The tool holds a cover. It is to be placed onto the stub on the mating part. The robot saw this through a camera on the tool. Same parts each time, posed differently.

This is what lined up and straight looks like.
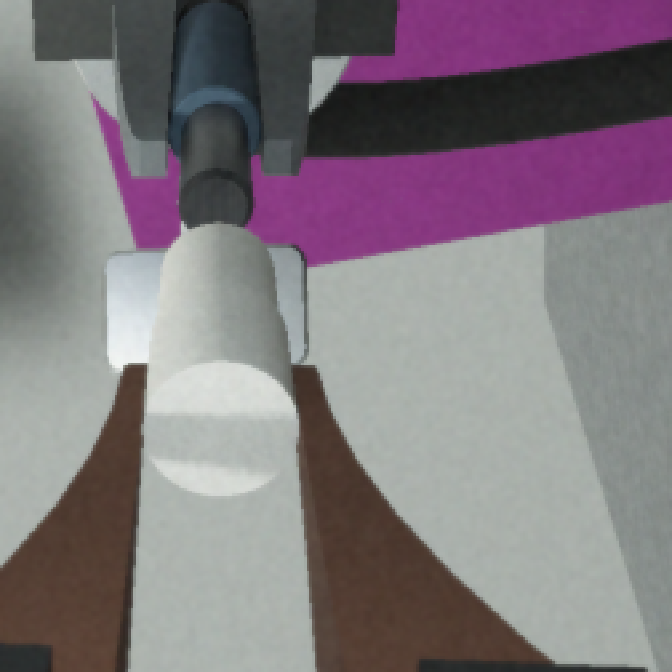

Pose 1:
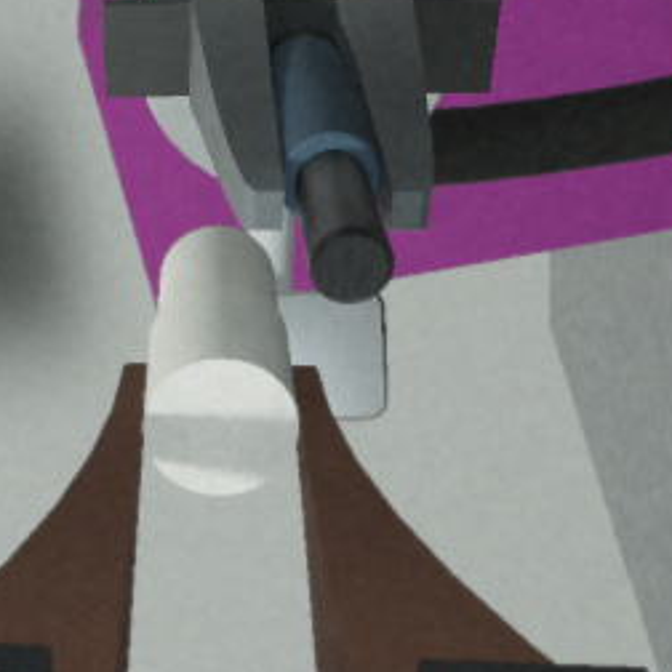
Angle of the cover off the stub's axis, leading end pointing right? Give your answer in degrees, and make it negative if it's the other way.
0
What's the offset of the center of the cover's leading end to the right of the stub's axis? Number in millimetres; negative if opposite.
-20.6
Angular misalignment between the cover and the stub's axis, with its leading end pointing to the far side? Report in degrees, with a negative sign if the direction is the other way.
0
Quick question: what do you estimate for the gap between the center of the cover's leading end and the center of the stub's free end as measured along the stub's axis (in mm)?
5.8 mm

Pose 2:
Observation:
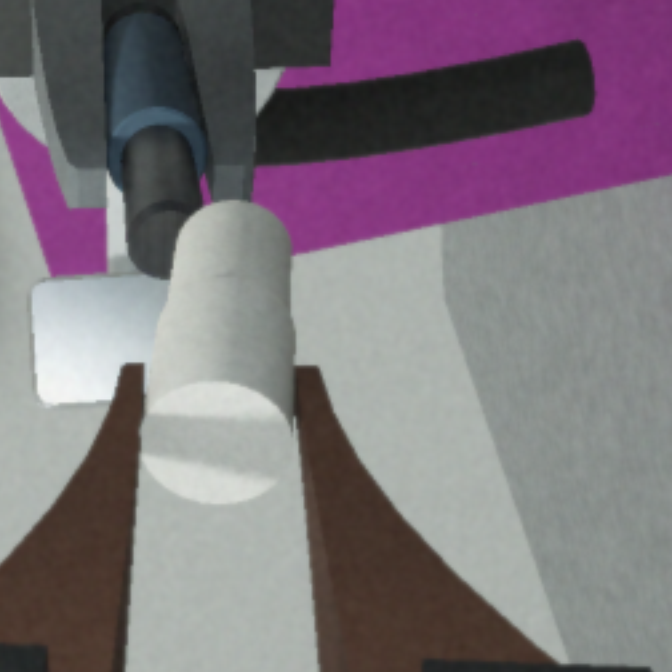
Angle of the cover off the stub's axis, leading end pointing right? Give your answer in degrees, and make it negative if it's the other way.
9
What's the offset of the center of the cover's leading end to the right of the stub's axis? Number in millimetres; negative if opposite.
9.5
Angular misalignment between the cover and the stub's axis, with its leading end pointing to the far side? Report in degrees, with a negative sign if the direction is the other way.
-6
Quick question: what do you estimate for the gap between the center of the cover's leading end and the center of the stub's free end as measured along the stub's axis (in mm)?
4.2 mm

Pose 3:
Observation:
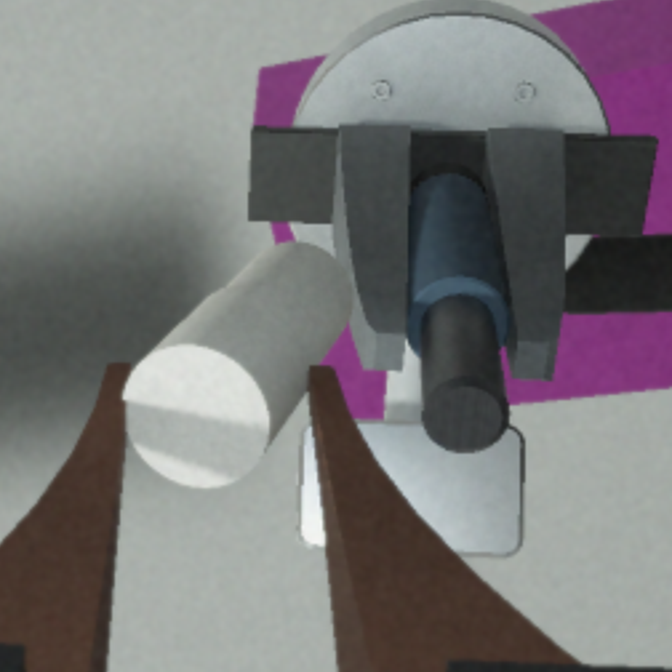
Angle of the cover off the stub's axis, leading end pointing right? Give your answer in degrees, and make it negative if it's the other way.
11
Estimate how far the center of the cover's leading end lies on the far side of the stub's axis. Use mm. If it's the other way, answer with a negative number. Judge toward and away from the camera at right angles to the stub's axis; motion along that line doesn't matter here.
-20.1
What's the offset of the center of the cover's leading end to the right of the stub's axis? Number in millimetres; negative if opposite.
-25.9
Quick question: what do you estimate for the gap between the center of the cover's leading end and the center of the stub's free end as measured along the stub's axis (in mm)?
1.7 mm

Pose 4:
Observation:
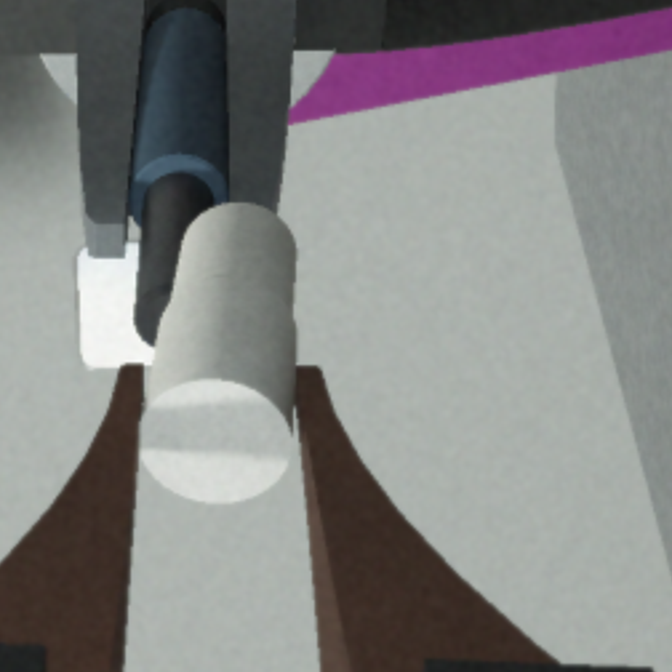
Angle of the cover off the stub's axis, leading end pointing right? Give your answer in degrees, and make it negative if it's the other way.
5
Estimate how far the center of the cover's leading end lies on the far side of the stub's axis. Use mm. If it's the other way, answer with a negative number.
-12.9
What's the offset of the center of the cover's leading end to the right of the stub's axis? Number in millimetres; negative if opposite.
10.0
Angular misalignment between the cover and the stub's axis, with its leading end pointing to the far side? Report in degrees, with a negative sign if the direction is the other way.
0
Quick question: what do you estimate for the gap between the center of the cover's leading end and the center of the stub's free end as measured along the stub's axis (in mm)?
0.8 mm

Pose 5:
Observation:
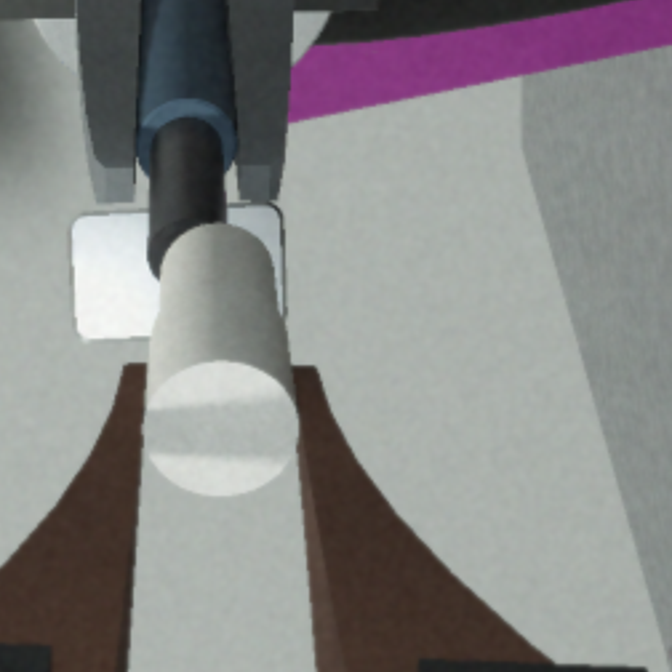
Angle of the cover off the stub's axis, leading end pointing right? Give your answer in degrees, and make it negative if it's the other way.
1
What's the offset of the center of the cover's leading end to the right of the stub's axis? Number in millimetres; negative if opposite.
4.3
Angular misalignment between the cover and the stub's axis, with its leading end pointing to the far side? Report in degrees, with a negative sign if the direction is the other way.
6
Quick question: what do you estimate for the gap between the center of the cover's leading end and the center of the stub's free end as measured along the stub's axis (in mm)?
5.1 mm

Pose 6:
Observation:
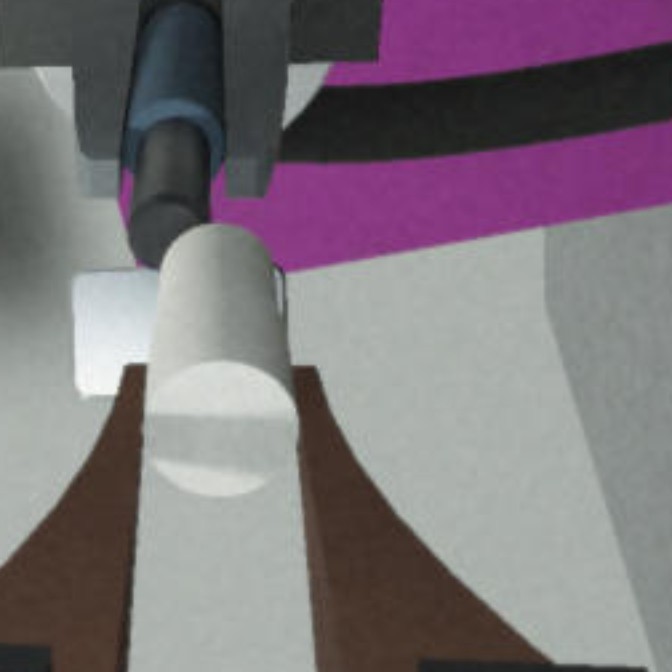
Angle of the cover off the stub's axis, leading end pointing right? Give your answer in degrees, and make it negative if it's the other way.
0
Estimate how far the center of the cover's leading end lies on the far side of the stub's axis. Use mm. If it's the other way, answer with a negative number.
5.5
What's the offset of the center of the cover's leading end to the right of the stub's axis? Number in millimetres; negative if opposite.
7.6
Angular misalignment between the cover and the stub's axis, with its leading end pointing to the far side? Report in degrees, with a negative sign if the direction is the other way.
0
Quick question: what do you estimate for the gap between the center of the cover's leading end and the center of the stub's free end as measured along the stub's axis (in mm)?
2.4 mm

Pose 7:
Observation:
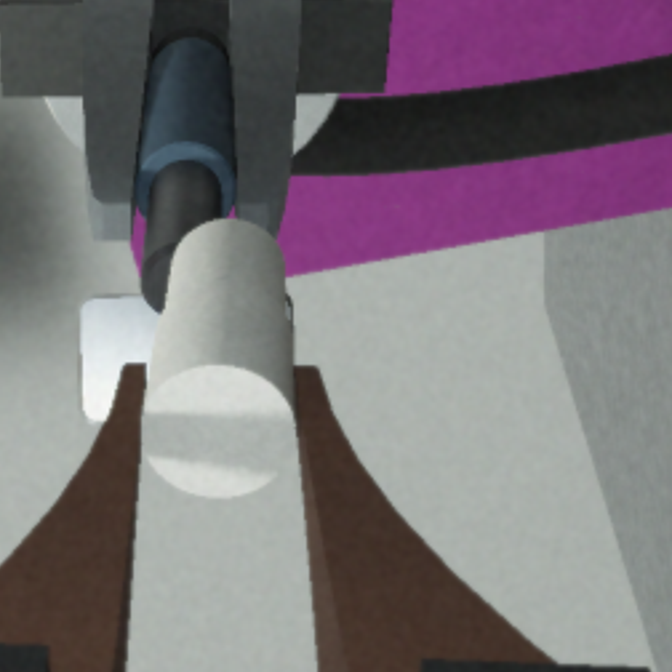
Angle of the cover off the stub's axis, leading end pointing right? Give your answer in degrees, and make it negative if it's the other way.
2
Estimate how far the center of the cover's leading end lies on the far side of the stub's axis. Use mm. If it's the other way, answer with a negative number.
-2.4
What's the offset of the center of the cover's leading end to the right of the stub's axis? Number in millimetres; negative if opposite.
7.1
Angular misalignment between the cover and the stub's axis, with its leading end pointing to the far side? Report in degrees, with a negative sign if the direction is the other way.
-1
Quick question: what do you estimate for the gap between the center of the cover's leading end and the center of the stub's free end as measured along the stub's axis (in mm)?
0.6 mm
